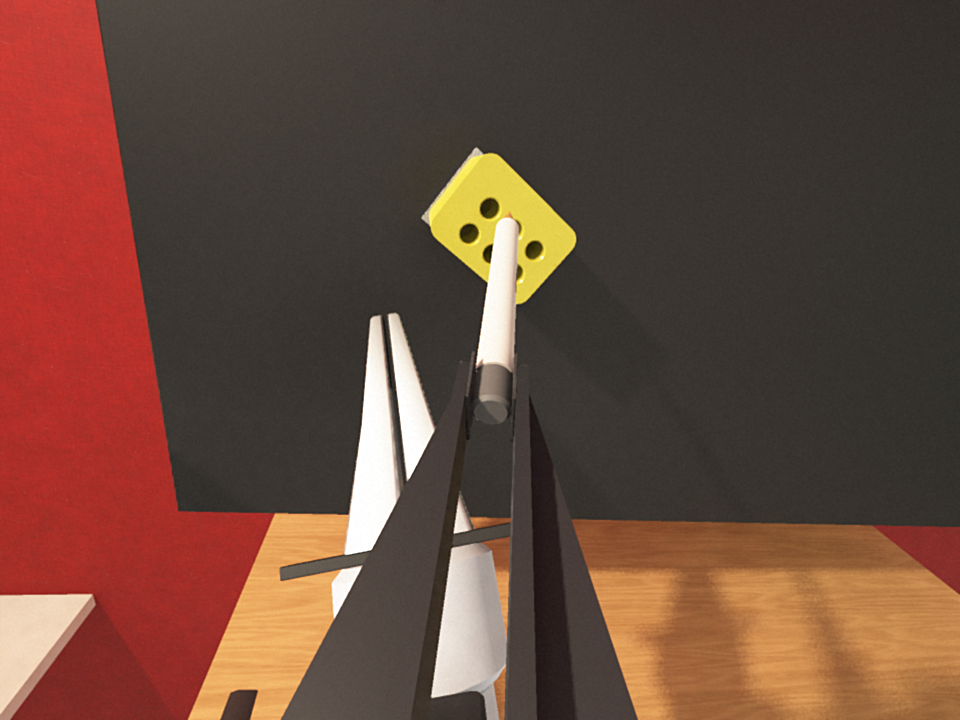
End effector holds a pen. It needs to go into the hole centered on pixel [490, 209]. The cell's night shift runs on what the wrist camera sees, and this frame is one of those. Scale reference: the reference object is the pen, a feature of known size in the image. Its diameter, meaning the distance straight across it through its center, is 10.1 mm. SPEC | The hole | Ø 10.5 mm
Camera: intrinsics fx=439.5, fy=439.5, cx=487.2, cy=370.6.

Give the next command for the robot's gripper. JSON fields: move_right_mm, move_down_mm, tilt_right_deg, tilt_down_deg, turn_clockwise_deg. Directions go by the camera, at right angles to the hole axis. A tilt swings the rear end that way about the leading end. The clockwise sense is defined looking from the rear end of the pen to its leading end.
{"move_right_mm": -6.5, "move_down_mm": -0.1, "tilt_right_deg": 12, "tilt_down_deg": -15, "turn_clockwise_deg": 0}
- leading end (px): (508, 212)
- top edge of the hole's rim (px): (490, 198)
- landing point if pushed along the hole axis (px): (502, 209)
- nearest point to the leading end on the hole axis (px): (495, 212)
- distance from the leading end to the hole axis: 0.65 cm
